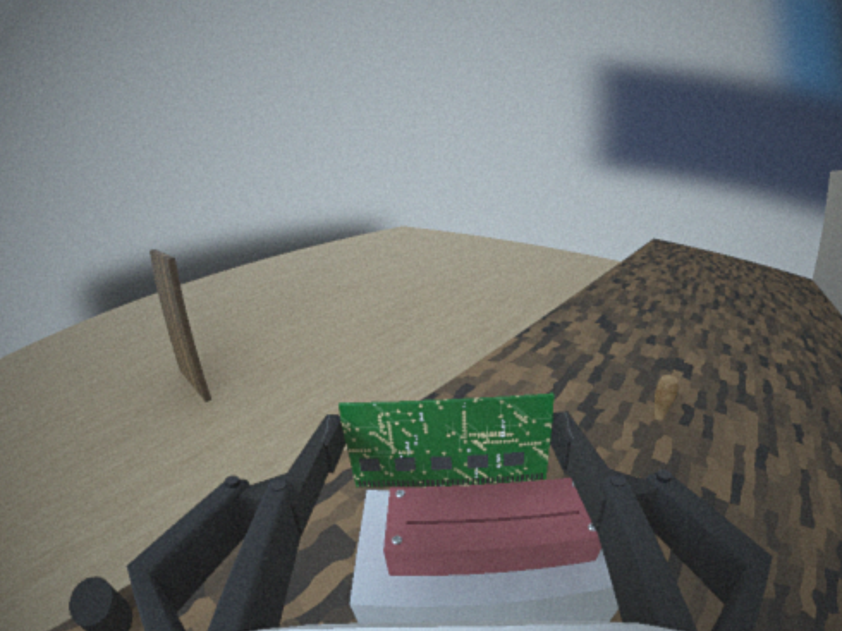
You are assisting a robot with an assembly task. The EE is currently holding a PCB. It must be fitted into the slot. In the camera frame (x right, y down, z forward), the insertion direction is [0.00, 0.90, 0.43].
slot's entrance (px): (495, 519)
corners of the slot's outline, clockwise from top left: (409, 520), (576, 510), (577, 513), (409, 524)
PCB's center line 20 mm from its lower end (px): (448, 446)
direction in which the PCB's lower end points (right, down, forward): [0.04, 0.93, 0.36]
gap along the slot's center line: 22 mm
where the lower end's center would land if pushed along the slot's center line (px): (450, 518)
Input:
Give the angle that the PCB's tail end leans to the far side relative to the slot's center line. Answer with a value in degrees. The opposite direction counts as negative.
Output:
4
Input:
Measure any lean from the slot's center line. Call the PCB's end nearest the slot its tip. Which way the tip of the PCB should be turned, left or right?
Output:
It should be turned to the left.
